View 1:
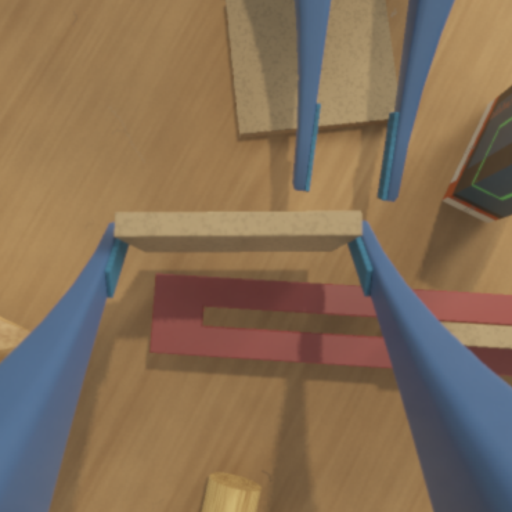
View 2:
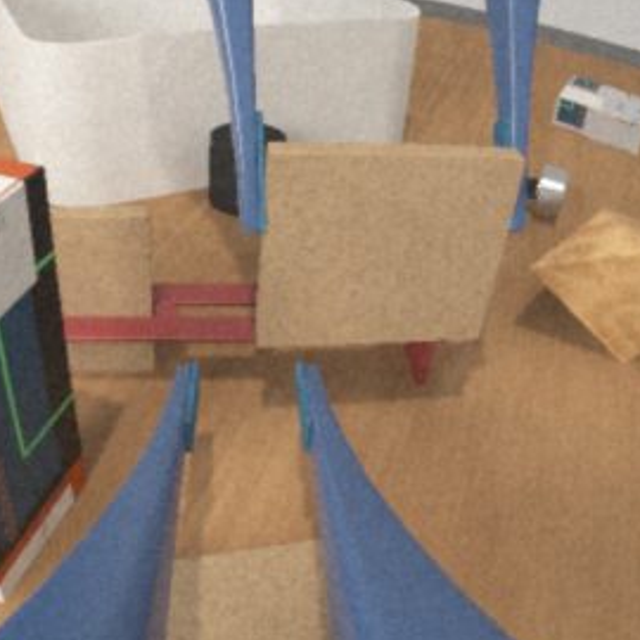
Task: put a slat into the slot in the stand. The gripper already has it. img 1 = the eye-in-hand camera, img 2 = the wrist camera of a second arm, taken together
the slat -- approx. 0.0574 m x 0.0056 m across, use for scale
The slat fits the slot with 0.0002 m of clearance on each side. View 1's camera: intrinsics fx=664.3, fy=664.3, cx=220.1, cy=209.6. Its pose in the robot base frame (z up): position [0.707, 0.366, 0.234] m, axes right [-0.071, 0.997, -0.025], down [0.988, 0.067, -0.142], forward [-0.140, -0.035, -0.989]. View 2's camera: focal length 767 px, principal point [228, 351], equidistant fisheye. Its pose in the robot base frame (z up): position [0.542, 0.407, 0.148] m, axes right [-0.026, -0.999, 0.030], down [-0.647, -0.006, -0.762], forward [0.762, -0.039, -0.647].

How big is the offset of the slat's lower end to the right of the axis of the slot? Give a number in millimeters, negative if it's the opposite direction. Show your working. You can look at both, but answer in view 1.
Leading end at [238, 243], slot at [294, 321]
Gap along the axis ≈ 8.9 mm
Pushed straight in, it lands at [238, 245]
Its miss has a component of 55.4 px to the left
Scale that way ≈ 3.14 px/mm
Offset = 55.4 / 3.14 = 17.6 mm
So: -17.6
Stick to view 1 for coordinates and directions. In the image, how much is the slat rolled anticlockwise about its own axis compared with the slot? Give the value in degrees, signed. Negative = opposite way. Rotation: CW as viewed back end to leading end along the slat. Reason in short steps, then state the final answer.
Across its leading end, its midline runs from [145, 243] to [331, 242]
Matched to the slot, that would run from [145, 237] to [331, 248]
So it's rolled about 4° anticlockwise
So: 4
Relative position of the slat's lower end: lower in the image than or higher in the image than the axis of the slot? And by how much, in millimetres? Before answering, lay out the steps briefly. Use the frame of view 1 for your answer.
Leading end at [238, 243], slot at [294, 321]
Gap along the axis ≈ 8.9 mm
Pushed straight in, it lands at [238, 245]
Its miss has a component of 76.2 px toward the top of the picture
Scale that way ≈ 3.15 px/mm
Offset = 76.2 / 3.15 = 24.2 mm
So: 24.2 mm higher
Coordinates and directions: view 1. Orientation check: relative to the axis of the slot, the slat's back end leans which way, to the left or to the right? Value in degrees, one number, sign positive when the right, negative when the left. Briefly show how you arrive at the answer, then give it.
Leading end at [238, 243]
50 mm back along its center line: [237, 224]
If it were straight, that would be at [238, 223]
The difference has a component of 0.7 px to the left
At about 4.27 px/mm, that's 0.7 / 4.27 = 0.2 mm
Its back end leans asin(0.2 / 50) = 0° that way
So: 0
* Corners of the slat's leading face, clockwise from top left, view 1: [145, 234], [331, 233], [331, 251], [145, 252]
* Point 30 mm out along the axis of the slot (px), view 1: [303, 324]
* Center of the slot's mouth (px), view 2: [283, 308]
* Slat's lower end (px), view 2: [369, 336]
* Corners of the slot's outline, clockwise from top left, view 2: [178, 302], [382, 303], [386, 316], [178, 315]
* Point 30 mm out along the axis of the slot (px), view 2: [291, 215]
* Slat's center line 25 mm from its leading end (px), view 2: [385, 252]
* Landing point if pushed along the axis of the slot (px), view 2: [364, 363]
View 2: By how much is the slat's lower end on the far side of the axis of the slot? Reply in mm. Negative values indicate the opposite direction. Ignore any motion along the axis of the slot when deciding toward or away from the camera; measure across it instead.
-18.4
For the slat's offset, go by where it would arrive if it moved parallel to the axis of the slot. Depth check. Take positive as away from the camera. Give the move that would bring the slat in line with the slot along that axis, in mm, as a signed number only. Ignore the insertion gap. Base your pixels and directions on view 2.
+18.4
